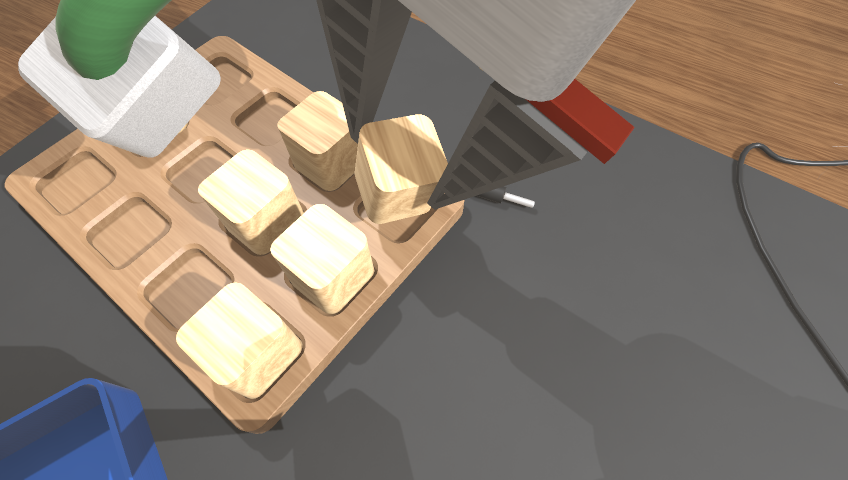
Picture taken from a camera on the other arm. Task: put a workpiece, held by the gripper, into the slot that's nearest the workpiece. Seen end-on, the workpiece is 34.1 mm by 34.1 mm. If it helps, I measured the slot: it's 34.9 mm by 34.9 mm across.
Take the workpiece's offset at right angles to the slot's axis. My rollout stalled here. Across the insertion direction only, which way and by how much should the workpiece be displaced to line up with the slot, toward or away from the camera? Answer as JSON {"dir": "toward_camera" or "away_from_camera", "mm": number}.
{"dir": "away_from_camera", "mm": 2.1}
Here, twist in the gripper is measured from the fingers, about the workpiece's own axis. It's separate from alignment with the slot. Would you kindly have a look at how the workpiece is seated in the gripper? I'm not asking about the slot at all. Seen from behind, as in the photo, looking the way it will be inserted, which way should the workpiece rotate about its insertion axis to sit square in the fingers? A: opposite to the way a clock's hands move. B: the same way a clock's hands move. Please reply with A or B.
A
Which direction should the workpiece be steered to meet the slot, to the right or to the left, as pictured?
It should be steered to the right.
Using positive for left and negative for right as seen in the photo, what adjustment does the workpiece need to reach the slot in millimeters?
-0.9 mm
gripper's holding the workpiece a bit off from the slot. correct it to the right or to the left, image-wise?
to the right
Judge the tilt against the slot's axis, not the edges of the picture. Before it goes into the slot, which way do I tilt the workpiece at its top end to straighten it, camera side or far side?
Far side
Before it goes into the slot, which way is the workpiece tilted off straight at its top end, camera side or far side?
Camera side
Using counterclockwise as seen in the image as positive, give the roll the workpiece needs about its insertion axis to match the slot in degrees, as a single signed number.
31.6
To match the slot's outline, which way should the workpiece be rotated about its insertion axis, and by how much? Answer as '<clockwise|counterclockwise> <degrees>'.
counterclockwise 31.6
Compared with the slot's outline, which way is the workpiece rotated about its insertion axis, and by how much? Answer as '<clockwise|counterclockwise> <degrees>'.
clockwise 31.6
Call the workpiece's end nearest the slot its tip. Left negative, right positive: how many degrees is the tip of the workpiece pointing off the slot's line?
-10.5°
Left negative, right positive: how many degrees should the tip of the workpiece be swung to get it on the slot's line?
10.5°
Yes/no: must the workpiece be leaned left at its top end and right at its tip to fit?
yes
